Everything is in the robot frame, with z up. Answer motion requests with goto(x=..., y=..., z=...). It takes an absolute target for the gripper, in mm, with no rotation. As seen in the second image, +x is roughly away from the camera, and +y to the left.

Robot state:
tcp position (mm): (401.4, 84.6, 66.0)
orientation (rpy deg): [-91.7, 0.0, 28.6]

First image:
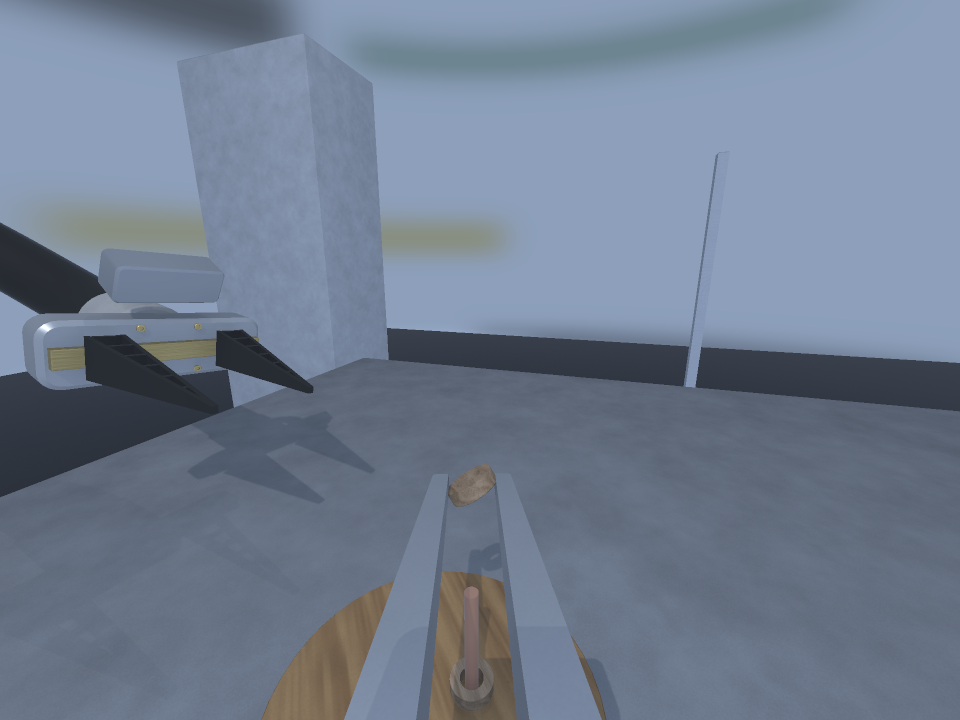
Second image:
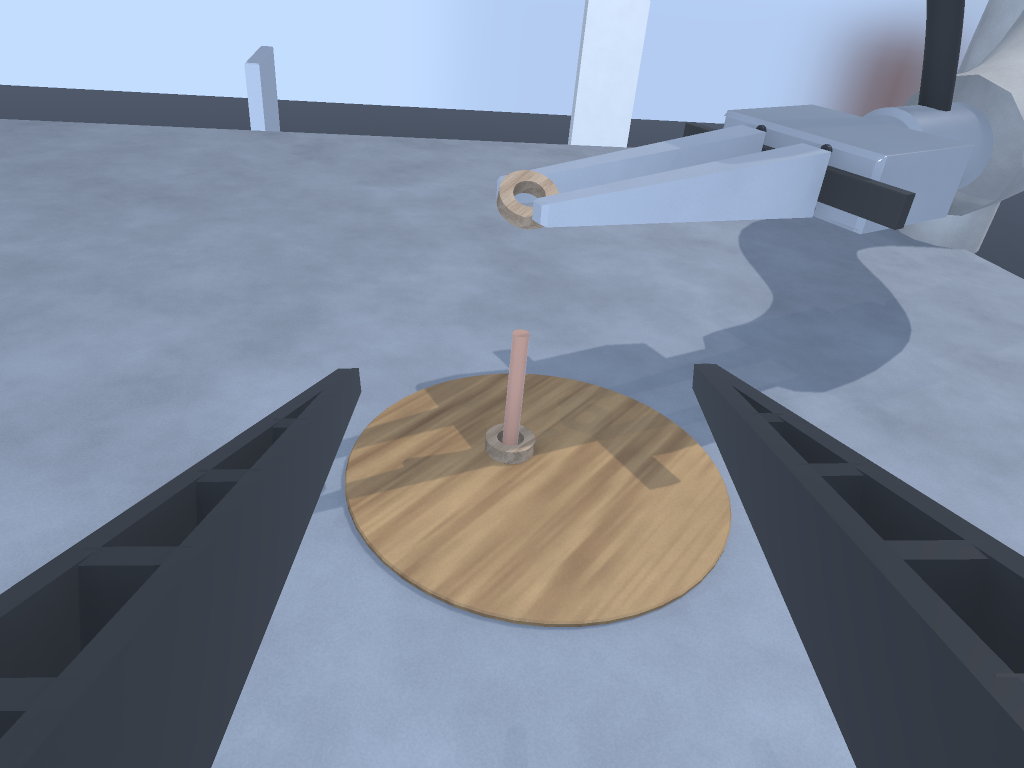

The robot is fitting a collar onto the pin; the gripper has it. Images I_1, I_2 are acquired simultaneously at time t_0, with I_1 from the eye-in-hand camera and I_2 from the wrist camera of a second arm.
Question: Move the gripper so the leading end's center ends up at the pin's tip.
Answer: goto(x=400.7, y=81.9, z=17.5)
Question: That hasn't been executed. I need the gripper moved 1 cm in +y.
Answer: goto(x=401.4, y=94.6, z=66.0)
